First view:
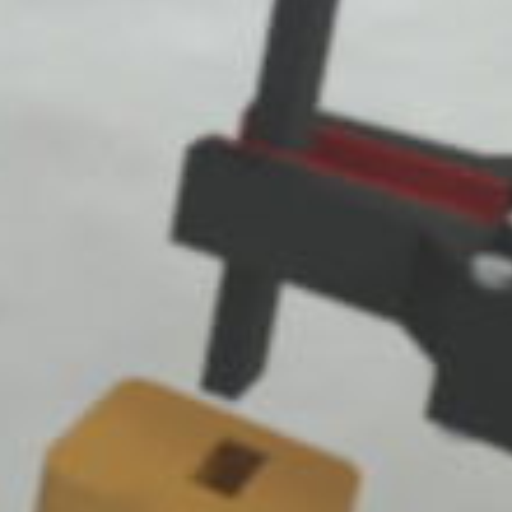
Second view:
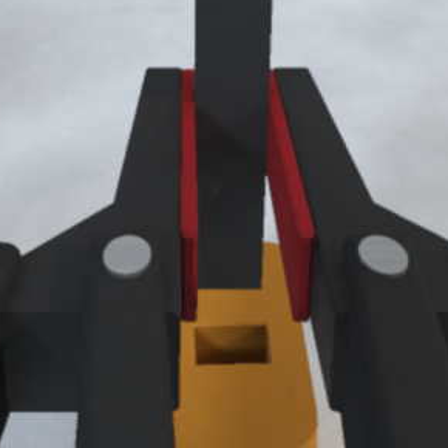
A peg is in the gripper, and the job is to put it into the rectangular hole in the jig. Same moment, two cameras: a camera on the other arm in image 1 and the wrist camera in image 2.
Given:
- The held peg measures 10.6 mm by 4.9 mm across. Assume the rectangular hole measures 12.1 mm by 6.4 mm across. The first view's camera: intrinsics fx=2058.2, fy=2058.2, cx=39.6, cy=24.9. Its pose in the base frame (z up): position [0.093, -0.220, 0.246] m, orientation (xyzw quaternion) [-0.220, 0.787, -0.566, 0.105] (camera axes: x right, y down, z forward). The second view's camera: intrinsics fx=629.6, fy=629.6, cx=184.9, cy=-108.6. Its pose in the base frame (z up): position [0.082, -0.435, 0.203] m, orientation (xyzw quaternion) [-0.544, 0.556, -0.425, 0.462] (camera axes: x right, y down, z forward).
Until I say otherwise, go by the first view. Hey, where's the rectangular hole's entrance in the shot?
(228, 466)

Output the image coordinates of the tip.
(232, 380)

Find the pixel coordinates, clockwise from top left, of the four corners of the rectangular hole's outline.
(223, 436), (269, 454), (232, 498), (185, 478)

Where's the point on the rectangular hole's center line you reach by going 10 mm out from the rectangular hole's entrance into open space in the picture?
(242, 398)

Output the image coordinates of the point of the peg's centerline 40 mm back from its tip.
(291, 80)

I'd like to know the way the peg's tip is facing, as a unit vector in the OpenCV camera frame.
[-0.14, 0.94, 0.31]

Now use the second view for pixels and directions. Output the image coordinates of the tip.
(226, 276)

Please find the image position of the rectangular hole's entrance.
(230, 343)

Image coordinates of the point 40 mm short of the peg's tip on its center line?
(231, 50)

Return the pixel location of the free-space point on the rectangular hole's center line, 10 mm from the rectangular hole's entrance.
(228, 295)

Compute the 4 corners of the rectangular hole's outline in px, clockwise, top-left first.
(193, 325), (265, 323), (269, 361), (193, 363)

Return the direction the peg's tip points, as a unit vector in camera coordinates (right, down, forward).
[0.00, 0.97, 0.25]

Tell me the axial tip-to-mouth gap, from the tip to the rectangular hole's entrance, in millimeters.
12 mm

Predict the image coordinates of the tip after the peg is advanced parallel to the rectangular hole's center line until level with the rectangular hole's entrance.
(229, 332)

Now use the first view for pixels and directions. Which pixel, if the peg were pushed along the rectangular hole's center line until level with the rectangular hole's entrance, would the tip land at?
(214, 461)

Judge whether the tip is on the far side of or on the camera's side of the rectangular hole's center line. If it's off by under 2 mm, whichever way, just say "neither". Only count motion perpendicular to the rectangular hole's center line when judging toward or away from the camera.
neither

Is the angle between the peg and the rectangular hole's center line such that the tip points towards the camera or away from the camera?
towards

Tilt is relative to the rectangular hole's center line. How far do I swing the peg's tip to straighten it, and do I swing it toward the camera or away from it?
3.4°, away from the camera

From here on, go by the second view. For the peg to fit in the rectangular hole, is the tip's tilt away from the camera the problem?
No
